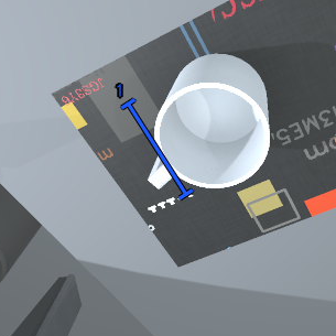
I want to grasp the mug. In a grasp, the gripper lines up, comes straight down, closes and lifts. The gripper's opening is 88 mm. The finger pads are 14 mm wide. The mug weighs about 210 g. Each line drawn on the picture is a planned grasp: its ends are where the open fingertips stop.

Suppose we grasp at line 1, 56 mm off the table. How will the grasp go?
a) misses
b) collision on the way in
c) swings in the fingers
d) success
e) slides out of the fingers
d
